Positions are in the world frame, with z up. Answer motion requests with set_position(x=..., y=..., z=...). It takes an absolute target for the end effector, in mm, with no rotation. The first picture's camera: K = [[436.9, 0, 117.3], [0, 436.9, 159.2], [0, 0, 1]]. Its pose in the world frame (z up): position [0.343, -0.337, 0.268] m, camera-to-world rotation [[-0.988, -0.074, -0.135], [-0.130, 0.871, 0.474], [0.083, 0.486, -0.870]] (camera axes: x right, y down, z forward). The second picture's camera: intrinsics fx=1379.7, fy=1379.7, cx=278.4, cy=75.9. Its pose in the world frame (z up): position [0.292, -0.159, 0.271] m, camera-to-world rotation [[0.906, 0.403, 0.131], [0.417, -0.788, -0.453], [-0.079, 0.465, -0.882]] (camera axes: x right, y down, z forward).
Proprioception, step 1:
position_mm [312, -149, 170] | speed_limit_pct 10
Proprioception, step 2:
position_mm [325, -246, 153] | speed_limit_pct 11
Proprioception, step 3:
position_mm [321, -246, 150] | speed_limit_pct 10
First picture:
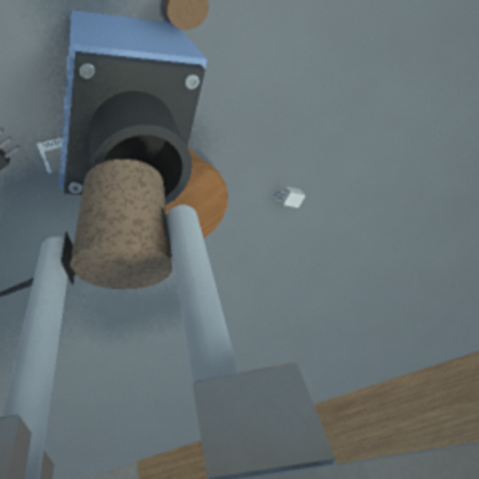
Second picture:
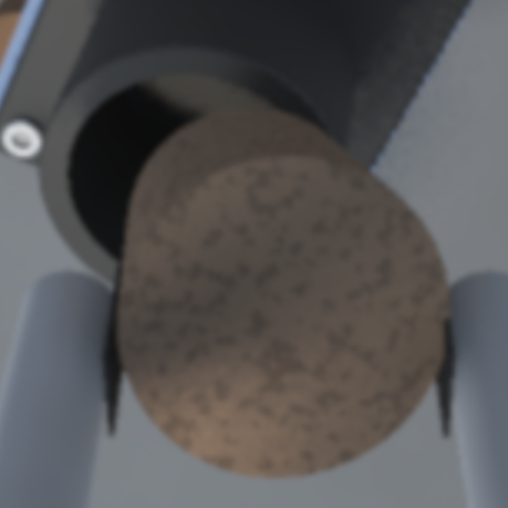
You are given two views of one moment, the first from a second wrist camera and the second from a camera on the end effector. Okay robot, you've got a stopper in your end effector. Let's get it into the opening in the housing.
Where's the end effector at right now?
[321, -246, 150]
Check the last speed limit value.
10%
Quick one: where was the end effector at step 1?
[312, -149, 170]
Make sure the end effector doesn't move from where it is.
set_position(x=321, y=-246, z=150)
